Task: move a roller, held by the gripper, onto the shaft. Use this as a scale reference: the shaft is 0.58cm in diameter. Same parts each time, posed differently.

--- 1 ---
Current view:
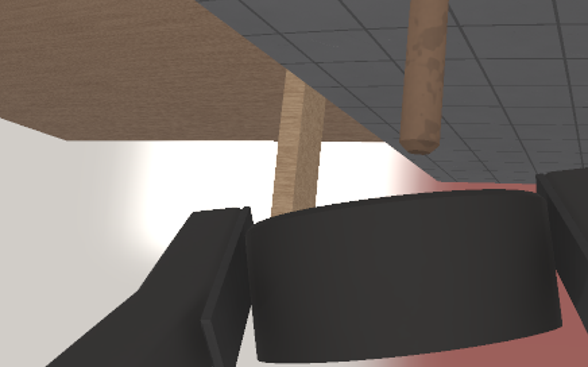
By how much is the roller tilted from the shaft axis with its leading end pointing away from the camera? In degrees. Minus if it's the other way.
0
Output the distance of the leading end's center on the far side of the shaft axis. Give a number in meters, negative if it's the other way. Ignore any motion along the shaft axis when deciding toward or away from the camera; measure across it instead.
-0.0015
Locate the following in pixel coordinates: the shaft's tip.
[418, 152]
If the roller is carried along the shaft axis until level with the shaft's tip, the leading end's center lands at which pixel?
[400, 149]

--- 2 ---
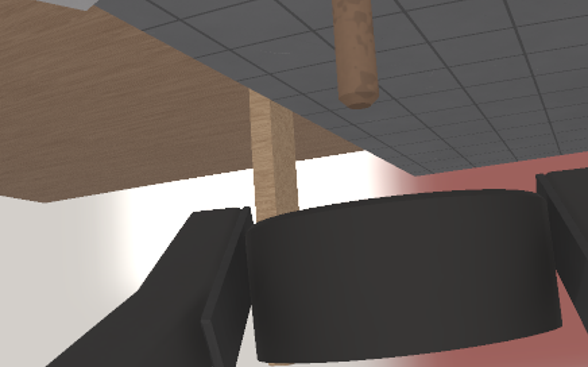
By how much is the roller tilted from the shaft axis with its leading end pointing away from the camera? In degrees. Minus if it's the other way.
0
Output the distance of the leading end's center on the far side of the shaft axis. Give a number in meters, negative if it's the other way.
0.0006
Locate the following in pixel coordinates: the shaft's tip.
[359, 106]
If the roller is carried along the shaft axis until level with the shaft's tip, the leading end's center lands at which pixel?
[385, 105]

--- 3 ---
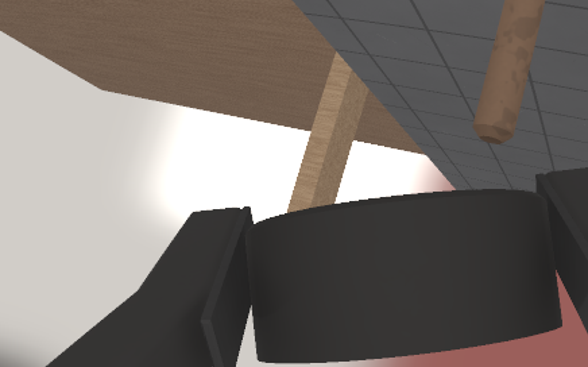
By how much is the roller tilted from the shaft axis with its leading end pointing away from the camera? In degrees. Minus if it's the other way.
-1
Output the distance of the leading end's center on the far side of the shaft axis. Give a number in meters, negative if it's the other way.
0.0029
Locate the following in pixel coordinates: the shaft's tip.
[490, 140]
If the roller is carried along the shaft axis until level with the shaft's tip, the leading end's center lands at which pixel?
[420, 126]

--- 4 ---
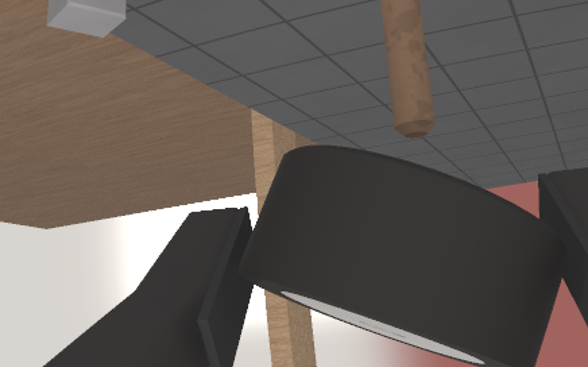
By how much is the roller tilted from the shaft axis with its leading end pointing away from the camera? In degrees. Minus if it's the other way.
6
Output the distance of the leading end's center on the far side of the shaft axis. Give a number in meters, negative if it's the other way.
-0.0001
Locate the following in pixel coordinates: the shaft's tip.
[415, 134]
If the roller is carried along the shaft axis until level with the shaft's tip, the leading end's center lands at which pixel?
[415, 134]

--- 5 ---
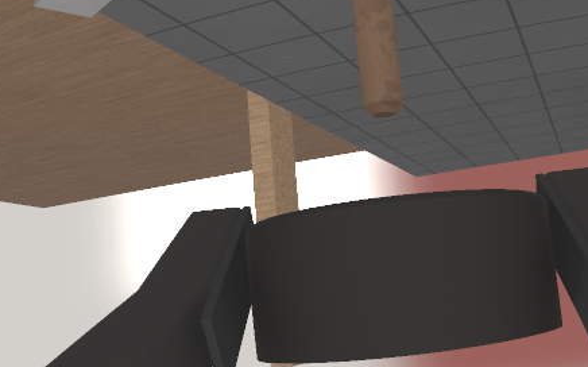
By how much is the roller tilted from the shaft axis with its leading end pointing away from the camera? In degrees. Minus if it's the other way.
0
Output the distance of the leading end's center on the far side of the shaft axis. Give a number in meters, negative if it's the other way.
0.0000
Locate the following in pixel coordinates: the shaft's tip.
[384, 114]
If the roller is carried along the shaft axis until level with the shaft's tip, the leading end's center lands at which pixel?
[384, 114]

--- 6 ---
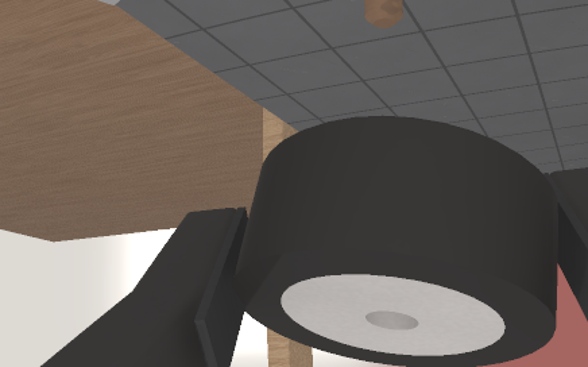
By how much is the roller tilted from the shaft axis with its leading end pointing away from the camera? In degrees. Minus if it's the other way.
17
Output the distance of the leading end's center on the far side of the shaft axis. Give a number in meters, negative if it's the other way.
0.0005
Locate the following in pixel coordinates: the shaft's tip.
[384, 23]
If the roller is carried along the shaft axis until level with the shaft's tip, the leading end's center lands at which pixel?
[397, 24]
